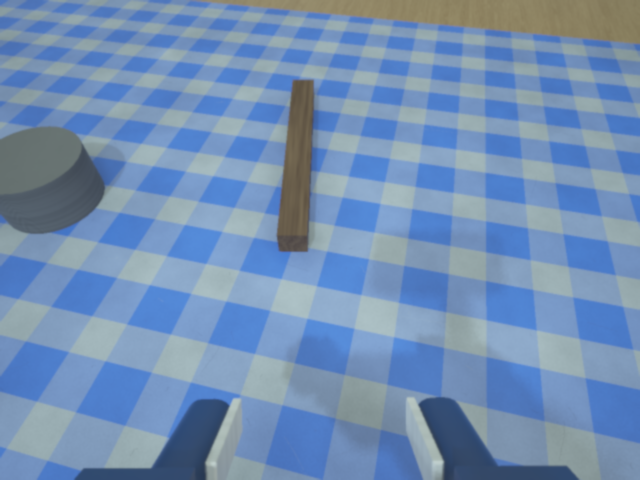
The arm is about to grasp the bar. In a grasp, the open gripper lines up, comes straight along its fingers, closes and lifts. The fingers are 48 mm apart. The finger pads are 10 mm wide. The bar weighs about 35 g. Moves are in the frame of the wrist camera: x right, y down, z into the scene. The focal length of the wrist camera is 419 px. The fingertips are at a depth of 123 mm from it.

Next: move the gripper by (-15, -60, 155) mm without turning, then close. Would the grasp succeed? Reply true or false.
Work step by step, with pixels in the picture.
Open fingertips: (262, 227) and (335, 227)
Their height above the table: 8 mm
Way in: clear.
The fingers overlap it by 16 mm from their tips.
Width at the pads: 18 mm
Once gripped, the pads press on it head-on.
Weight: about 35 g
Center of mass: (299, 152)
The pads can hold that.
Answer: true

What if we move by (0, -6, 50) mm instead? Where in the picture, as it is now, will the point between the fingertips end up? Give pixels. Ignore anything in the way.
(322, 348)

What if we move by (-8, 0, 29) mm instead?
(299, 381)

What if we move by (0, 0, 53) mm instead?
(322, 361)

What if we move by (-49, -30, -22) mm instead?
(119, 326)
